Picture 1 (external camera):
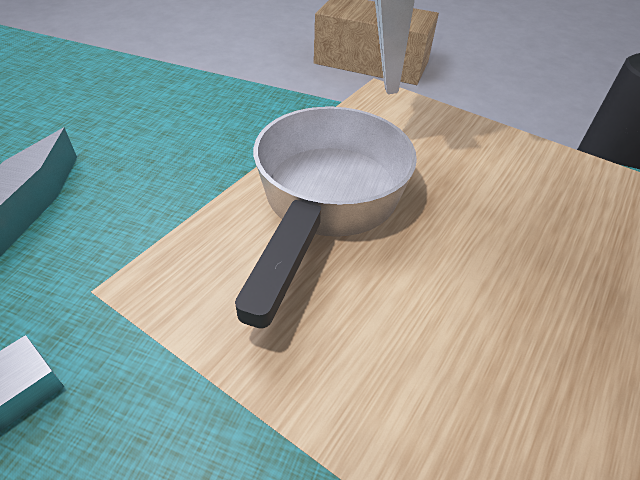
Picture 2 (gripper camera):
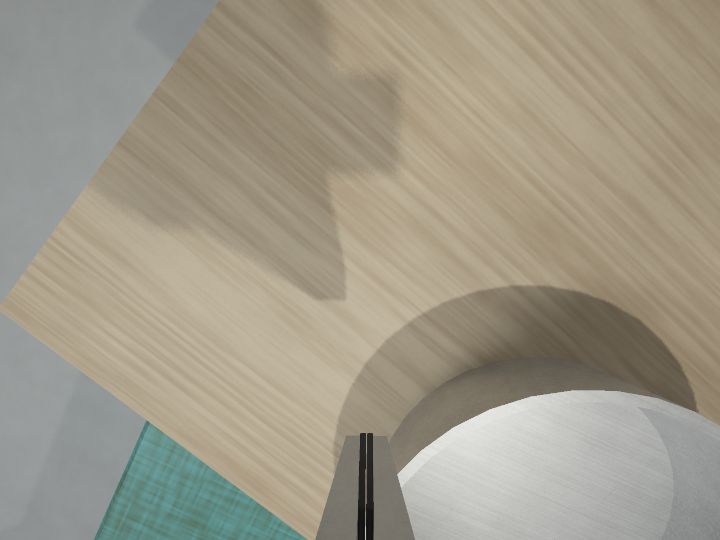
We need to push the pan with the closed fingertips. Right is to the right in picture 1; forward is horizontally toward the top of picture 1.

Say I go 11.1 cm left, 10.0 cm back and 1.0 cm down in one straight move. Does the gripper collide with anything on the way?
No
